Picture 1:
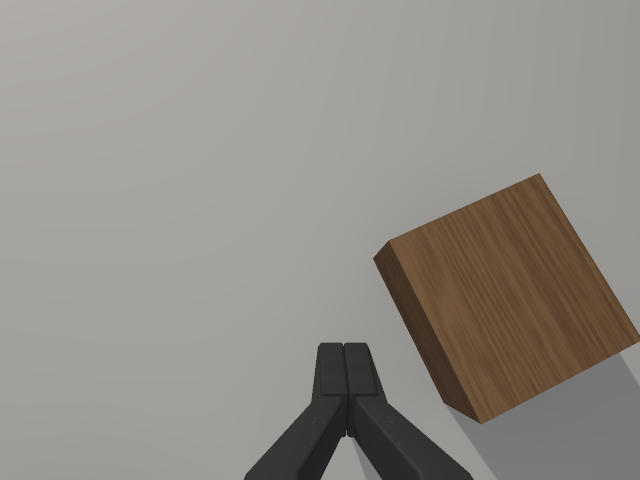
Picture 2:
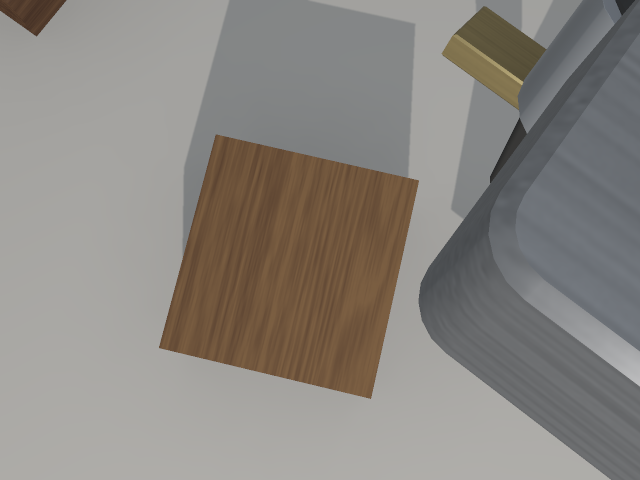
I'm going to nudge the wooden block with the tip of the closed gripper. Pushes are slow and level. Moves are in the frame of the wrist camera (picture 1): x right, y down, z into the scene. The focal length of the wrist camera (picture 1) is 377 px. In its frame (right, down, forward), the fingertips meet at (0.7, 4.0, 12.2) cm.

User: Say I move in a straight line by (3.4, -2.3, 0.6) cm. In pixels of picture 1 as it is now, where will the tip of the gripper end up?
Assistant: (440, 290)

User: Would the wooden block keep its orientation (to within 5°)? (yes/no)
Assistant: no
